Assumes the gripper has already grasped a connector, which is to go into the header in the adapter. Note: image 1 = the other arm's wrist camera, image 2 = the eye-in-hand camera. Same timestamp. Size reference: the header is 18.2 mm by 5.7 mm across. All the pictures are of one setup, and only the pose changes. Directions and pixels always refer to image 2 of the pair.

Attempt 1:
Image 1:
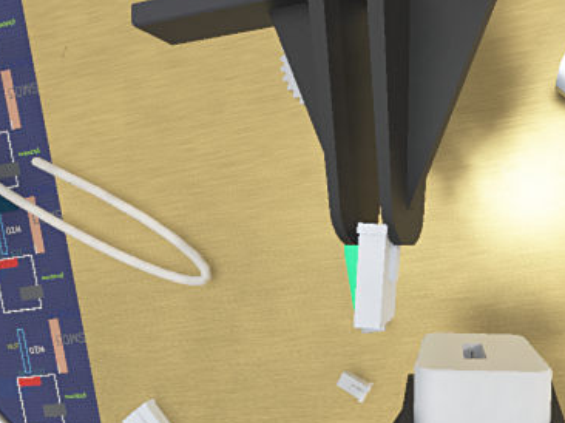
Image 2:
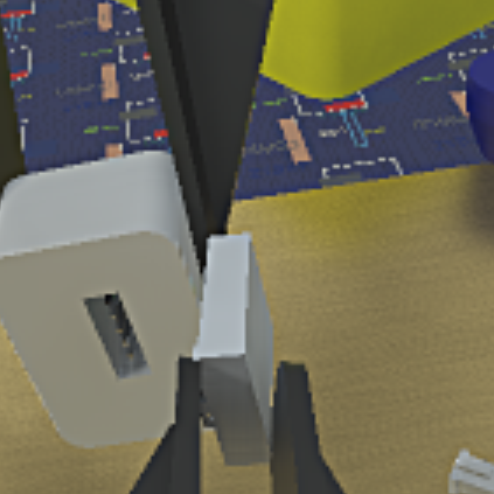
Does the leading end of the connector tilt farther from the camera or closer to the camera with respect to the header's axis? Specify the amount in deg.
1 degree closer
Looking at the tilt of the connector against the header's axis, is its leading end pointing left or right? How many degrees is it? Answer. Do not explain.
3 degrees right
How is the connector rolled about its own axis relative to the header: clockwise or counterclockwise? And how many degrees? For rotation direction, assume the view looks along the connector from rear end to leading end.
3 degrees clockwise
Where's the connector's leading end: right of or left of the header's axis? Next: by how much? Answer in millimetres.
17.5 mm right
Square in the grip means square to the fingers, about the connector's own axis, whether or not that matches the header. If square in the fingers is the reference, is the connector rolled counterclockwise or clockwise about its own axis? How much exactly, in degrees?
15 degrees counterclockwise
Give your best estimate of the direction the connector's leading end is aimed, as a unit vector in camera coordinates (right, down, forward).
[0.09, -0.57, 0.82]

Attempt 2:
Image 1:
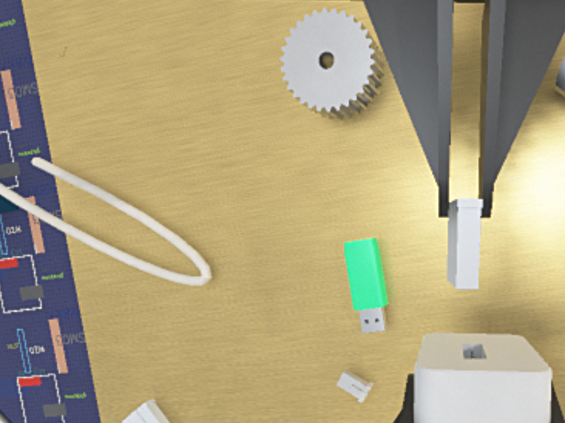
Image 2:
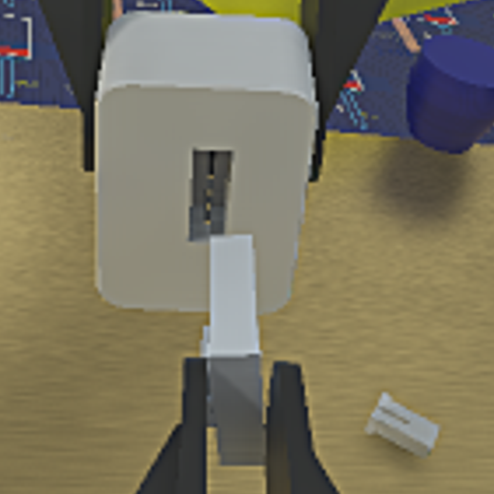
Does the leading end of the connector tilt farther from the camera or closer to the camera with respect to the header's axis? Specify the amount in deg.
2 degrees farther
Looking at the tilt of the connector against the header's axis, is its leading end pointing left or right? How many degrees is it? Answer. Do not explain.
0 degrees
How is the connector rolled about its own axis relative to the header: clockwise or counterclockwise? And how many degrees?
8 degrees counterclockwise
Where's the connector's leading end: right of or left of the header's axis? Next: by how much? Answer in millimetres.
3.6 mm right
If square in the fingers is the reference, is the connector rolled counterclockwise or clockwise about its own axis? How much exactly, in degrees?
8 degrees counterclockwise
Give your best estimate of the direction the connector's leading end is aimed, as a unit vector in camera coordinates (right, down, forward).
[0.03, -0.56, 0.83]

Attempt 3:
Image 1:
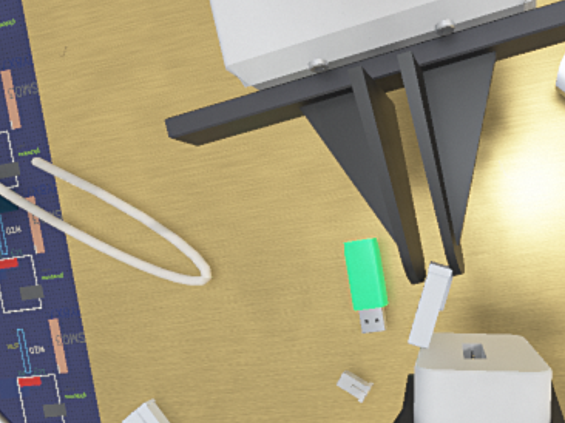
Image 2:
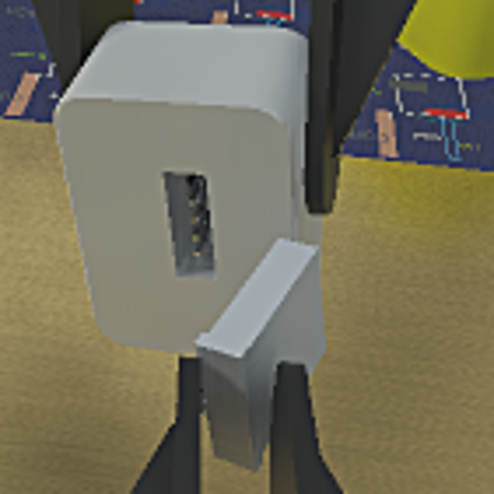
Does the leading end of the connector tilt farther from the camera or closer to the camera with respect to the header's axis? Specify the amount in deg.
4 degrees closer
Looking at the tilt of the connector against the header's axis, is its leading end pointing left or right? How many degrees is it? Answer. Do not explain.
15 degrees right
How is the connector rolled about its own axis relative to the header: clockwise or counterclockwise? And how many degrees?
2 degrees counterclockwise
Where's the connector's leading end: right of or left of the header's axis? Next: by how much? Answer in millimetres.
17.1 mm right
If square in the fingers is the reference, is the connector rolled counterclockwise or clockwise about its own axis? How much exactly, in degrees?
11 degrees counterclockwise
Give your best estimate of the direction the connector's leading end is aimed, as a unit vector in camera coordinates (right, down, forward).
[0.51, -0.51, 0.69]

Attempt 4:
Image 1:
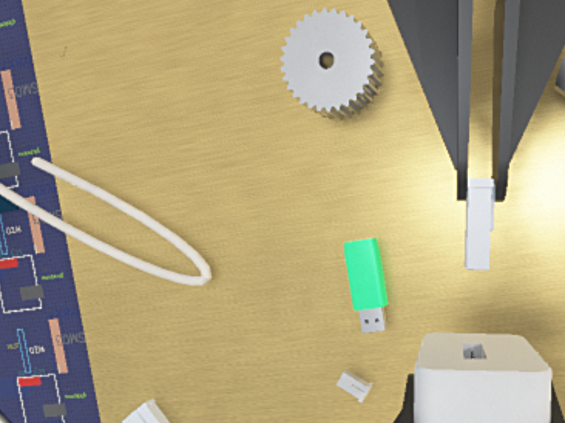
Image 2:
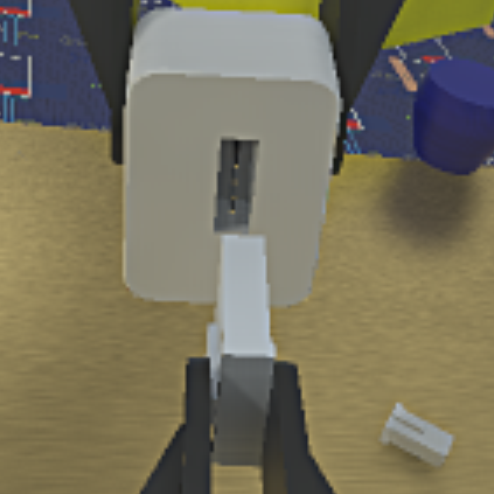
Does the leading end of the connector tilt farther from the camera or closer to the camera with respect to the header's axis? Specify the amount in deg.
0 degrees
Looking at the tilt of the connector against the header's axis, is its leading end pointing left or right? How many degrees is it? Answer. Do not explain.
0 degrees
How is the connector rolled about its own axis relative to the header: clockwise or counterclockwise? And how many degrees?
0 degrees
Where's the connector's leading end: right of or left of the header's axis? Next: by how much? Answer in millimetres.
0.0 mm
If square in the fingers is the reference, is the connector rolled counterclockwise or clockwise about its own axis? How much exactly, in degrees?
0 degrees
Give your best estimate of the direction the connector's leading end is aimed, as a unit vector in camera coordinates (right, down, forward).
[0.03, -0.56, 0.83]
